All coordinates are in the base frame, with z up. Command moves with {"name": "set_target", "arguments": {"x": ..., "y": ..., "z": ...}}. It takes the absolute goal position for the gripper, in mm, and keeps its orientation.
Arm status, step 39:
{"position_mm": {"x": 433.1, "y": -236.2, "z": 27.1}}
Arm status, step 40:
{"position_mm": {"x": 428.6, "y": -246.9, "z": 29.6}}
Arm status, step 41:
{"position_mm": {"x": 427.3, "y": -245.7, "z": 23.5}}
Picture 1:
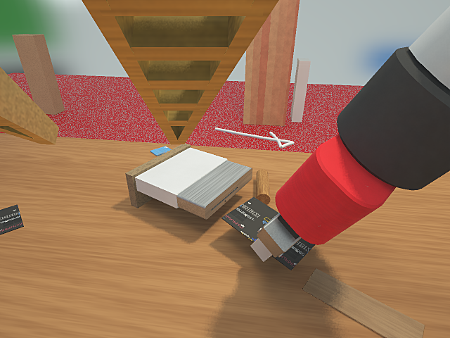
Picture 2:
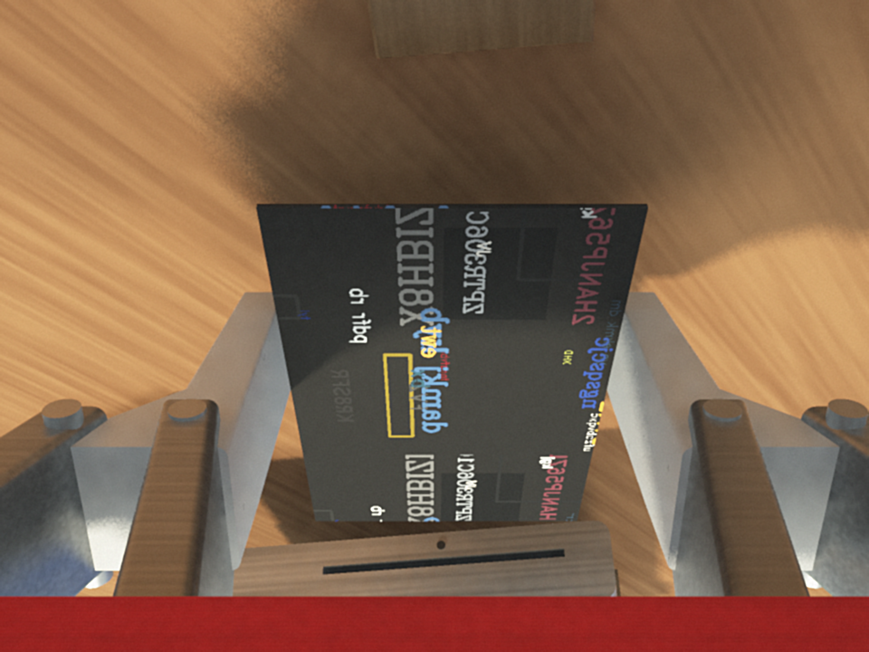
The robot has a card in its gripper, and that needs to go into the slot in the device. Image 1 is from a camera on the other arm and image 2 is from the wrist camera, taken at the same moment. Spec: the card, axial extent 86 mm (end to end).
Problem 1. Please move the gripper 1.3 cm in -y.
{"name": "set_target", "arguments": {"x": 427.3, "y": -258.7, "z": 23.5}}

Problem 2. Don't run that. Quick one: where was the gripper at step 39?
{"x": 433.1, "y": -236.2, "z": 27.1}
